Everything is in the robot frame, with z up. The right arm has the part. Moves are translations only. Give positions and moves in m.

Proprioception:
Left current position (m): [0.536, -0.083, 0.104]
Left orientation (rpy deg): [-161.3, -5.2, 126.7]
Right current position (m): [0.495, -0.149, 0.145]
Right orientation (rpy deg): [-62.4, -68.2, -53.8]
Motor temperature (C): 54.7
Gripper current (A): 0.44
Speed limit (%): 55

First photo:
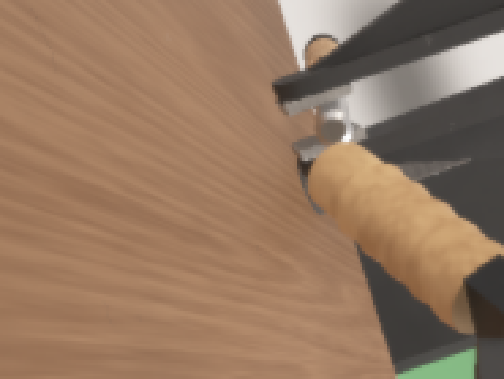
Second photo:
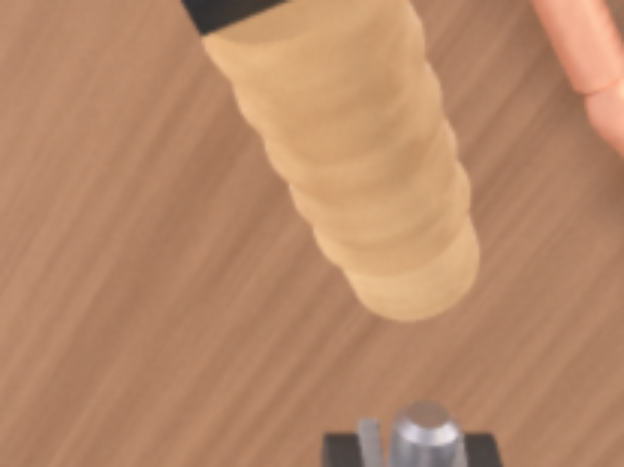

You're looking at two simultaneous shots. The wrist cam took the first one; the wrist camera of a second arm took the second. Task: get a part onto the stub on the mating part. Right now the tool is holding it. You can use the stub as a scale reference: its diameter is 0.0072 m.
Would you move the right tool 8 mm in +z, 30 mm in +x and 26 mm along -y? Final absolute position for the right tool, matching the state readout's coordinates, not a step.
[0.525, -0.175, 0.153]
